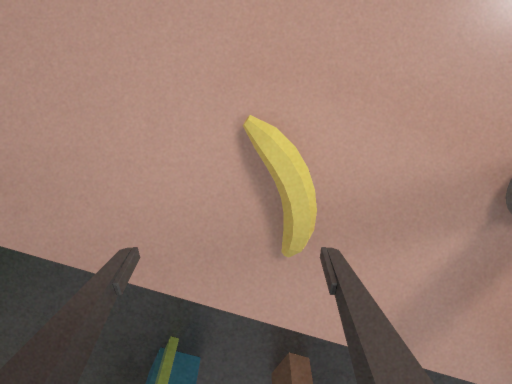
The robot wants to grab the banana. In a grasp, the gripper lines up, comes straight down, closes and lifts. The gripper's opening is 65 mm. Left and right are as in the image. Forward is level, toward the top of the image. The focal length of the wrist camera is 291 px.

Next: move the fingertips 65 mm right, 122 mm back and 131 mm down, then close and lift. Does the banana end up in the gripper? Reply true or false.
false

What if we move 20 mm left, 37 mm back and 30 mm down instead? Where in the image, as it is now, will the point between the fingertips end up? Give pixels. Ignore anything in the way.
(198, 268)

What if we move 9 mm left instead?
(205, 251)
